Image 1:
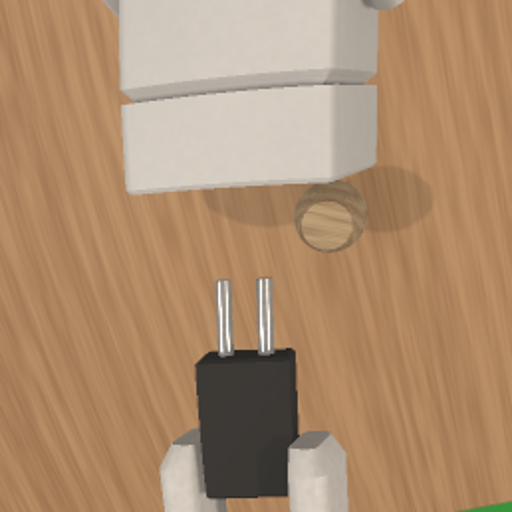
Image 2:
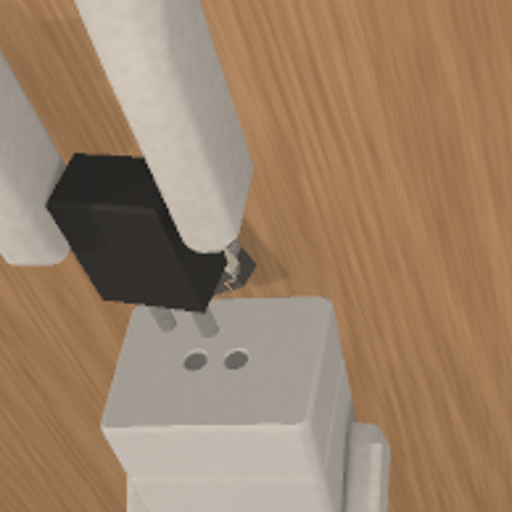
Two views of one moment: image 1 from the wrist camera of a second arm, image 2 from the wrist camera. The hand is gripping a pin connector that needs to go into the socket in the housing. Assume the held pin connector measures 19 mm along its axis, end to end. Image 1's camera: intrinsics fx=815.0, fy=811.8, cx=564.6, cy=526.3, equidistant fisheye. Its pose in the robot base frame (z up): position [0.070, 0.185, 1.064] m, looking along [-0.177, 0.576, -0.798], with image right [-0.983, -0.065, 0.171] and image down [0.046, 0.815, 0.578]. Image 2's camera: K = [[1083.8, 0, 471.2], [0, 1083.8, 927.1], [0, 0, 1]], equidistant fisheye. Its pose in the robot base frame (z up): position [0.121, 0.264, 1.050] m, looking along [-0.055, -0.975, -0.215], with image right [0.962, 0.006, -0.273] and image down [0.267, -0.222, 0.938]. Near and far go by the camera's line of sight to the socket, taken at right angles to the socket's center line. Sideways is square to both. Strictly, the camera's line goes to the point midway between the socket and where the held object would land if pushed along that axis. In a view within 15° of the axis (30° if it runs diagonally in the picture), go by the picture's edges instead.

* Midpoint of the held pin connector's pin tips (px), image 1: (243, 279)
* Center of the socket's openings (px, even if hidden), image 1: (256, 177)
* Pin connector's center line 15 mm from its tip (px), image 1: (252, 452)
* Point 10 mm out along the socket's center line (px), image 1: (262, 291)
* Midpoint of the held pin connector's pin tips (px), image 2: (188, 327)
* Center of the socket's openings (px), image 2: (215, 359)
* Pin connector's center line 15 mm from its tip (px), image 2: (129, 212)
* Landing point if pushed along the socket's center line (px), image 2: (212, 388)
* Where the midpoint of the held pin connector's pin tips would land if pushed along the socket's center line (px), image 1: (237, 182)
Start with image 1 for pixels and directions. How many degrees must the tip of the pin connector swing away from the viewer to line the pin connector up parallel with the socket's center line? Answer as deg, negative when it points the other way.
-7
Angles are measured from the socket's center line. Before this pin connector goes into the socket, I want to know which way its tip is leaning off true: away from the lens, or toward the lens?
Away from the lens
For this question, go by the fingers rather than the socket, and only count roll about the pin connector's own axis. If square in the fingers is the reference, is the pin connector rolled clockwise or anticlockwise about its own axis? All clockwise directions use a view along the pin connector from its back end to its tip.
Clockwise
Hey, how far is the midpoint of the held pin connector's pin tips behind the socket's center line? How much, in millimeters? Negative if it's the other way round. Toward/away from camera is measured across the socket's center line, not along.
-2.7
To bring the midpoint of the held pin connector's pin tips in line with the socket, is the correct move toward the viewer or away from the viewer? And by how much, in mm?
Away, 2.7 mm
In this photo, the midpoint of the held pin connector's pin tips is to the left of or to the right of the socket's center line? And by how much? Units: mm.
Left, 1.5 mm
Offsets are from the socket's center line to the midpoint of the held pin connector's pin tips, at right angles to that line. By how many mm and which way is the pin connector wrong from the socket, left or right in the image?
1.5 mm left
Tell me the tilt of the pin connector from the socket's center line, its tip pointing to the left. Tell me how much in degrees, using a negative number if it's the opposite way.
-3
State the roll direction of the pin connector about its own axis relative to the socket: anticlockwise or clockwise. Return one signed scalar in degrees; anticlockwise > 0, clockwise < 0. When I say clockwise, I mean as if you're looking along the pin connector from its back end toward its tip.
-12
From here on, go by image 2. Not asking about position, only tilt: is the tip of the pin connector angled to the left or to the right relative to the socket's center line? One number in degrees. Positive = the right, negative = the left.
3
